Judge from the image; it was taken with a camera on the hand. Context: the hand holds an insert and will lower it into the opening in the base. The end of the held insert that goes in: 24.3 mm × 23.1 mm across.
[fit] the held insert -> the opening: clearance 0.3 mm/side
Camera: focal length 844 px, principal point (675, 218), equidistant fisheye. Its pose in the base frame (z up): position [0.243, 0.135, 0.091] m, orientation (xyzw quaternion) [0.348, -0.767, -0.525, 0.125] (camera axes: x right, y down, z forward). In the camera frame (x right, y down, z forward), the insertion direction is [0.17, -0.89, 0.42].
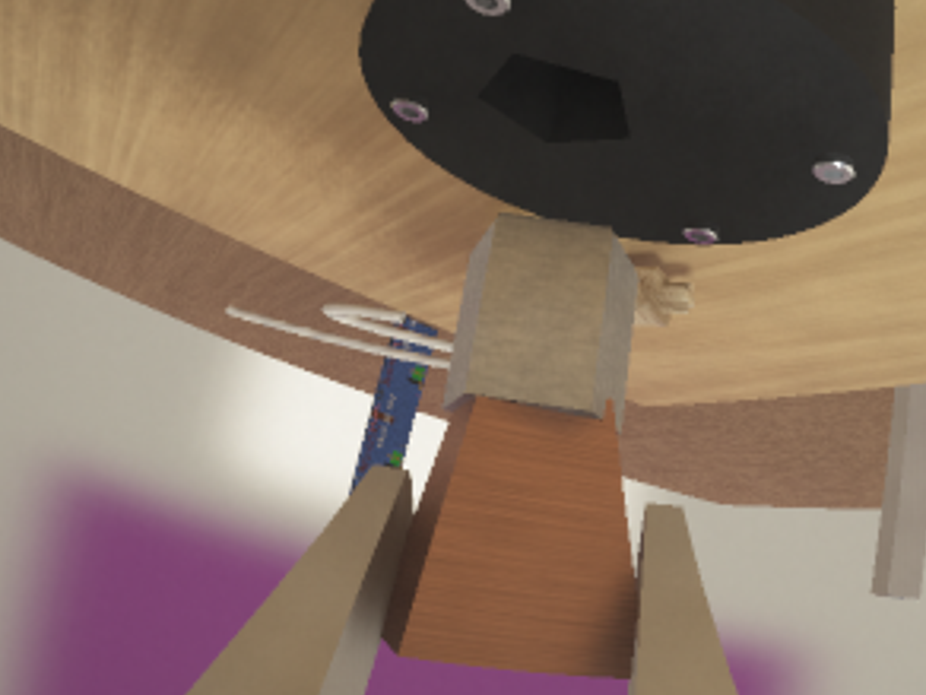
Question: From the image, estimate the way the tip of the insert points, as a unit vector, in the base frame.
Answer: [0.07, 0.05, -1.00]
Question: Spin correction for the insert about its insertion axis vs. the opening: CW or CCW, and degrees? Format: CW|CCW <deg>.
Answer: CW 6
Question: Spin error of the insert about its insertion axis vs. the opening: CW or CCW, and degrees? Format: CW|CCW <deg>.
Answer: CCW 6
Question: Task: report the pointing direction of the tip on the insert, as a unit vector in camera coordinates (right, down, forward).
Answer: [0.09, -0.91, 0.41]
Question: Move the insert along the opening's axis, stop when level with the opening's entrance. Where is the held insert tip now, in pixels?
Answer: (591, 107)
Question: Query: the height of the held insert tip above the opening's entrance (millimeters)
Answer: 23.3
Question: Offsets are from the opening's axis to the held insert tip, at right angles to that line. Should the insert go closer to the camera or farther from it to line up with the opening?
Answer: Farther
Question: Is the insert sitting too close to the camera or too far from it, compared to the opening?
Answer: Too close
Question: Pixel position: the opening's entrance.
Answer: (556, 104)
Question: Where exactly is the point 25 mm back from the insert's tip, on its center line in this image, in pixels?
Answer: (528, 426)
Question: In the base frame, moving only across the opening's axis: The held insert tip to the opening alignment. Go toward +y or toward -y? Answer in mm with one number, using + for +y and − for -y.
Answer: +4.2
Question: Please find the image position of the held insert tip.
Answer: (555, 248)
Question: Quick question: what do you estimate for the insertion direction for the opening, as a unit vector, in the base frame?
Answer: [0.00, 0.00, -1.00]
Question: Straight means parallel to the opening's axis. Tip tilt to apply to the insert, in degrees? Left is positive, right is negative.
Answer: -5°
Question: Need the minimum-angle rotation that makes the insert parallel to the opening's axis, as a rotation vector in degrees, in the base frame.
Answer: [-3, 4, 0]
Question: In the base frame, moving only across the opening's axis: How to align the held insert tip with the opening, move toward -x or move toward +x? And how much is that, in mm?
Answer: 3.7 mm +x
